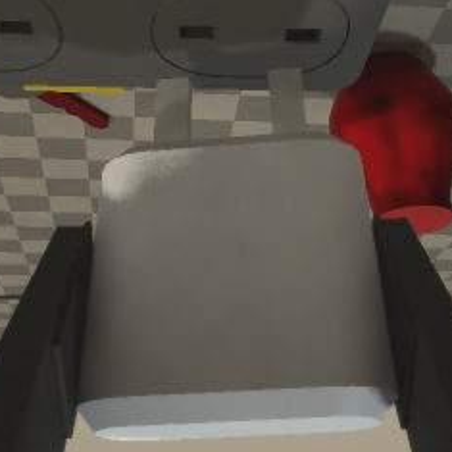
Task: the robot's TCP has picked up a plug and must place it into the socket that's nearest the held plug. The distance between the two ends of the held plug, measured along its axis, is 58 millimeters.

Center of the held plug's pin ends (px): [229, 76]
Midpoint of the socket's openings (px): [250, 35]
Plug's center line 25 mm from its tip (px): [232, 201]
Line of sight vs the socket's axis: 55°
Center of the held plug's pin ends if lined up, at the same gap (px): [252, 75]
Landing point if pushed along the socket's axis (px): [228, 36]
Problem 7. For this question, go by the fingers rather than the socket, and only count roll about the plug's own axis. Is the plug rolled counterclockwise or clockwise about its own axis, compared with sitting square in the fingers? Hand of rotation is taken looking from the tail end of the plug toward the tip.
Counterclockwise
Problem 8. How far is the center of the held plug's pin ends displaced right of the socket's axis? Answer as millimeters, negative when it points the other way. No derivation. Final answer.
-4.5
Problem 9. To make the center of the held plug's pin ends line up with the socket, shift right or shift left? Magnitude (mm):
4.5 mm right
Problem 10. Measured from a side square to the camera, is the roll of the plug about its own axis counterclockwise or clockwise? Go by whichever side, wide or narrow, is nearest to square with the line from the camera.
Counterclockwise
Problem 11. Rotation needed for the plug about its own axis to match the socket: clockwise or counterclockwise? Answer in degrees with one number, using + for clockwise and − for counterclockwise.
11
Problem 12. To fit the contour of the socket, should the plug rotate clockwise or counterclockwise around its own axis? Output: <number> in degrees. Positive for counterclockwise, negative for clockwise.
-11
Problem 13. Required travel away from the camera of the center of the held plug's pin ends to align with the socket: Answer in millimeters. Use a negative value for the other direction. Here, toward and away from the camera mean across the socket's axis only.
-0.3
